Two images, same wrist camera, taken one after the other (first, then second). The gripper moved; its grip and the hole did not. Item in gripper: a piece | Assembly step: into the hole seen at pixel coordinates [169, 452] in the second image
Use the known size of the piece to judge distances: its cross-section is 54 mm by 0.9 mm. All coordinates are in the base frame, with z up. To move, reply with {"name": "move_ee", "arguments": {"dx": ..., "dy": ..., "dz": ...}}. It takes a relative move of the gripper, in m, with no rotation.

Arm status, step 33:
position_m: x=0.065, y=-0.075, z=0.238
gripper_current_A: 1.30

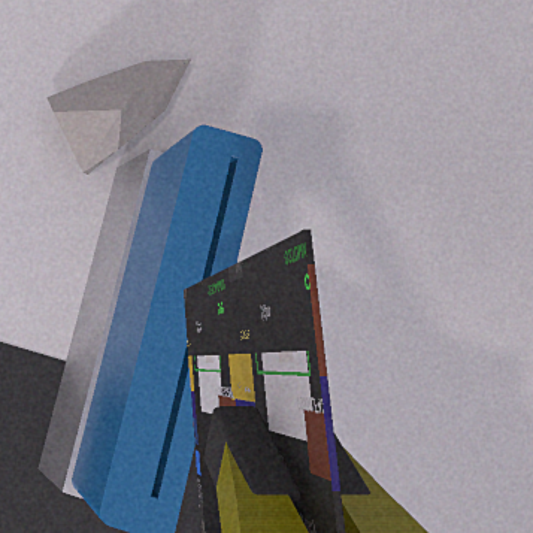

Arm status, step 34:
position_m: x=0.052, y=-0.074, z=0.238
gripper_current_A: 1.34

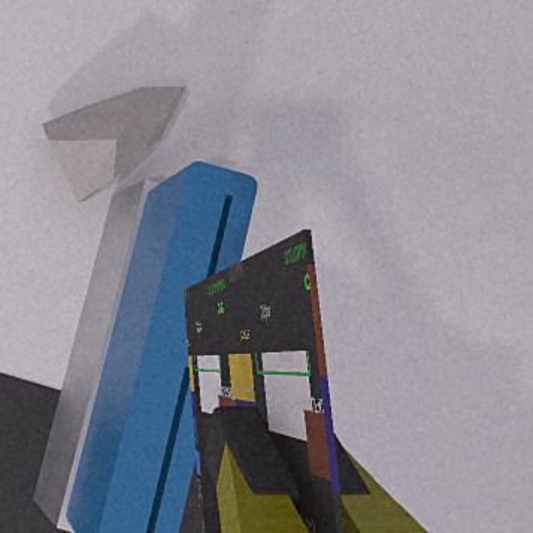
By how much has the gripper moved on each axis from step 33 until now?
x=-0.013, y=0.001, z=0.000
